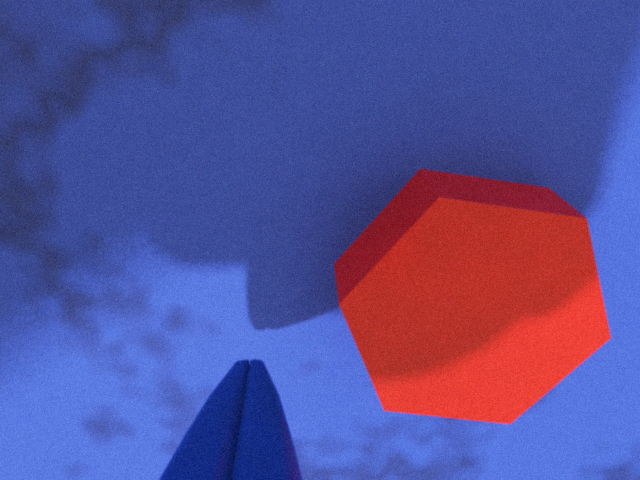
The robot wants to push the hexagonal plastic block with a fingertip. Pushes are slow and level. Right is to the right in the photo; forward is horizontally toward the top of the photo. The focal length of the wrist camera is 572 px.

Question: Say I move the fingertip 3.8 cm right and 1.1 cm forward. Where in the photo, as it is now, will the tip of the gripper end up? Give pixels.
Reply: (413, 325)

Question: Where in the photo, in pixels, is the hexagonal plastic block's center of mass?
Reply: (466, 299)

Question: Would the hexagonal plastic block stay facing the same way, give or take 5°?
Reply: Yes
